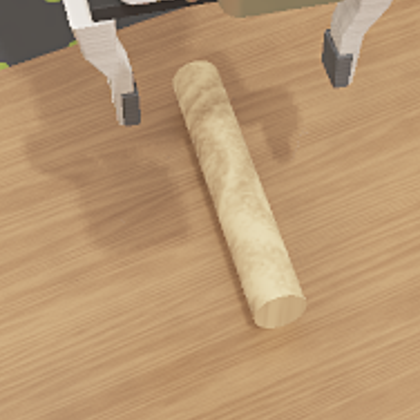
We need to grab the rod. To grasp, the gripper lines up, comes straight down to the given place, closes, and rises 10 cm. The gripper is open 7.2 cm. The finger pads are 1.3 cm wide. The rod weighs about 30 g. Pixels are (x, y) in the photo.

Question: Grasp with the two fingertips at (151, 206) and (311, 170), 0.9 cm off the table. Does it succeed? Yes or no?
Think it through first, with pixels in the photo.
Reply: Way in: clear.
The fingers overlap it by 1.3 cm from their tips.
Width at the pads: 2.1 cm
Once gripped, the pads press on it head-on.
Weight: about 30 g
Center of mass: (234, 186), 0.1 cm horizontally from the middle of where it's gripped
The pads can hold that.
Answer: Yes
